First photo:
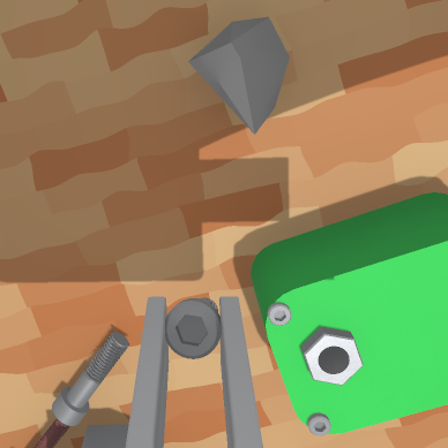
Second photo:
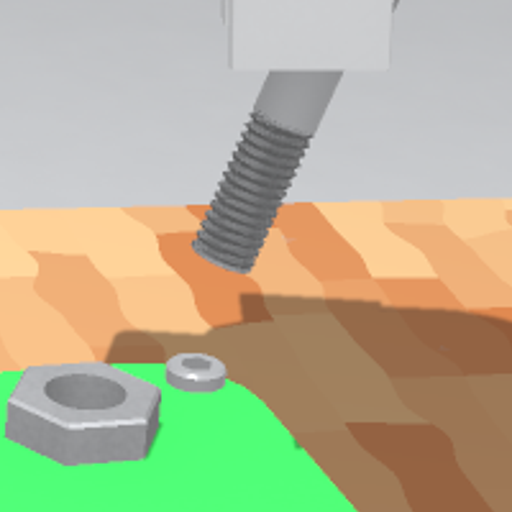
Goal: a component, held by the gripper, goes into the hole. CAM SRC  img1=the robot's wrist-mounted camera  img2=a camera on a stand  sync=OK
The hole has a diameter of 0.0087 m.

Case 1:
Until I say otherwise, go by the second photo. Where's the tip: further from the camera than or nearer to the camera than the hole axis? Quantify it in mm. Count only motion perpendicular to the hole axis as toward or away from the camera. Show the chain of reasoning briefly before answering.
The second photo: tip at [220, 258], hole at [85, 391]
The first photo: tip at [204, 311], hole at [333, 360]
Let g be the gap along the axis, d the offset away from the second photo's camera, and s the offset to the right in the second photo
s ≈ 13.4 mm
In the second photo it looks 16.7 mm out along the axis: 0.9 g + 0.43 d - 0.01 s = 16.7
In the first photo it looks -26.5 mm across the axis (right is positive): -0.89 d + 0.46 s = -26.5
Solving: g = 1.2 mm, d = 36.7 mm
Answer: 36.7 mm further
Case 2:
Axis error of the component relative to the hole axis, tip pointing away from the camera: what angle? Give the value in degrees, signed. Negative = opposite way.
-7
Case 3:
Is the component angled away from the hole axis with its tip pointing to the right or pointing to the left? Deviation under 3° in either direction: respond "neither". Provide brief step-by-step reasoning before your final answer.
Tip at [220, 258]
20 mm back along its center line: [291, 105]
If it were straight, that would be at [236, 96]
The difference has a component of 55.3 px to the right
At about 8.77 px/mm, that's 55.3 / 8.77 = 6.3 mm
Its tail end leans asin(6.3 / 20) = 18° that way, so its tip points to the left
Answer: left
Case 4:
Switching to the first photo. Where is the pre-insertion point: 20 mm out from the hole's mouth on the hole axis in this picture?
[353, 401]
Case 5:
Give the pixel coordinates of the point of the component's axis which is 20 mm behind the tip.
[198, 320]
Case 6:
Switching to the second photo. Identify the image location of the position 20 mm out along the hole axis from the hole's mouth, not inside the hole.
[100, 213]
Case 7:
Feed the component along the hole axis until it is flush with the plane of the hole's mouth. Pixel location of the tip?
[219, 269]
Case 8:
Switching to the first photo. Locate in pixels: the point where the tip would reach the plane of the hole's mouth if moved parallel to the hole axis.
[204, 309]
